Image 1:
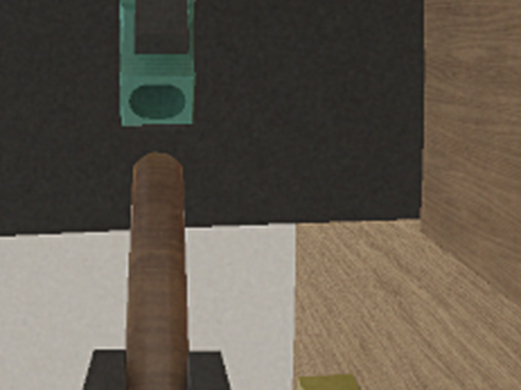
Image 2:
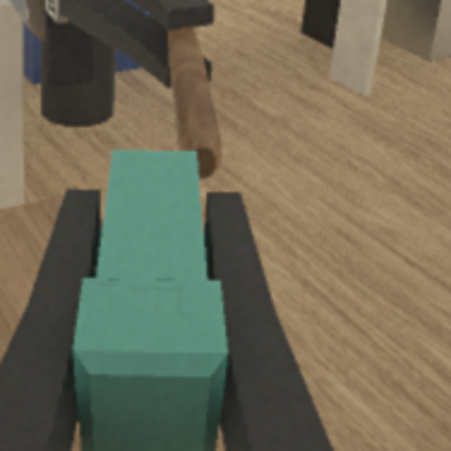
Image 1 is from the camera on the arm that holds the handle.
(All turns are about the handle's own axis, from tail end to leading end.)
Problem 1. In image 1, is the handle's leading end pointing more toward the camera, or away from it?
Away

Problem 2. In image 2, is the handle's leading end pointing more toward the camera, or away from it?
Toward

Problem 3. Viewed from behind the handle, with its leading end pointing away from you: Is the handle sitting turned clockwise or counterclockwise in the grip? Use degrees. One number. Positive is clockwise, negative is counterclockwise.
+3

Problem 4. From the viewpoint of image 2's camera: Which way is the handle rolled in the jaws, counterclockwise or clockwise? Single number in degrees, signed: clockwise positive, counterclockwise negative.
-3
